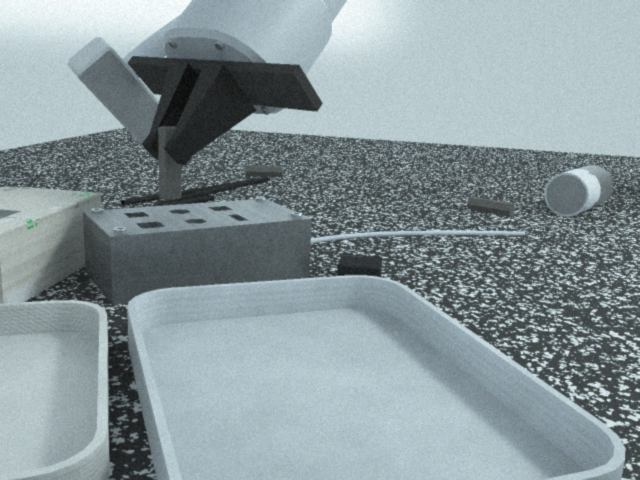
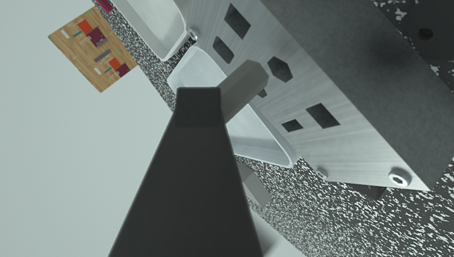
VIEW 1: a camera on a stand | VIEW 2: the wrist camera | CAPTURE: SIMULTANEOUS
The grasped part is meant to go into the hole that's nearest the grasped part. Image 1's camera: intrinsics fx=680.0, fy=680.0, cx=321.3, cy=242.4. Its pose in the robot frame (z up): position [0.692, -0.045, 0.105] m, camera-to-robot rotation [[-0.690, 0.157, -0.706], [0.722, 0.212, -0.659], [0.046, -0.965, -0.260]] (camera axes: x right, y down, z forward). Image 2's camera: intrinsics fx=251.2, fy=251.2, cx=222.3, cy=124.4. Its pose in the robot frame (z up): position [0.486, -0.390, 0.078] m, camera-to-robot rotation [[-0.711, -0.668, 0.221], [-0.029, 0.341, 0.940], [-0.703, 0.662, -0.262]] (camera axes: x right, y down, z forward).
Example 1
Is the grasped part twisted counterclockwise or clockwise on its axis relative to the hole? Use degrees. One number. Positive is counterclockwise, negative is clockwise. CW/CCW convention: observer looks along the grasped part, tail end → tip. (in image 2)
19
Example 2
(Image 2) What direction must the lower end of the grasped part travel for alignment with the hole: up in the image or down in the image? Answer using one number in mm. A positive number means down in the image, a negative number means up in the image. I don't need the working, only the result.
4
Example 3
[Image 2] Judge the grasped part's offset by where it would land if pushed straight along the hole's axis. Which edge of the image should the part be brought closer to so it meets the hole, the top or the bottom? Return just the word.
bottom
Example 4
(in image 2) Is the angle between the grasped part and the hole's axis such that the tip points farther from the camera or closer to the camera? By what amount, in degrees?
0°
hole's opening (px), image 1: (179, 211)
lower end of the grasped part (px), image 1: (170, 197)
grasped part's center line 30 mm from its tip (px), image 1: (169, 134)
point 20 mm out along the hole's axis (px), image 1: (179, 170)
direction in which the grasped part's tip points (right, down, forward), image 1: [-0.05, 0.96, 0.26]
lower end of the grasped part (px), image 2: (257, 72)
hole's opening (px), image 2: (279, 69)
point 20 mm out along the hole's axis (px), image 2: (238, 108)
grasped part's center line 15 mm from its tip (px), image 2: (224, 101)
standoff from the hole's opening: 7 mm
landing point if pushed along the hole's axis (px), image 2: (271, 59)
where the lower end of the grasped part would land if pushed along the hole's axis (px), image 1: (170, 211)
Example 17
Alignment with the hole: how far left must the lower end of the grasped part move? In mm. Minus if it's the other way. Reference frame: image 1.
-4
